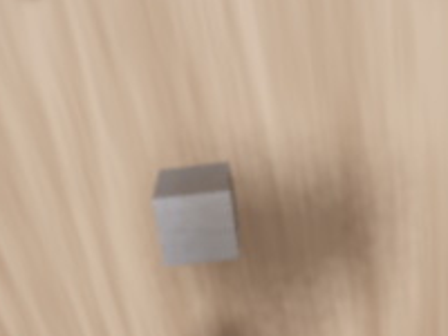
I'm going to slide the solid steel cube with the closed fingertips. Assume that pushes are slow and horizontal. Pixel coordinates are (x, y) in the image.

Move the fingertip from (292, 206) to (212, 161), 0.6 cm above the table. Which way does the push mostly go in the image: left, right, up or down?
left

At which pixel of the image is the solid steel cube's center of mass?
(197, 212)

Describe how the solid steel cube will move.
It slides, and turns counterclockwise by about 40° (seen from above).
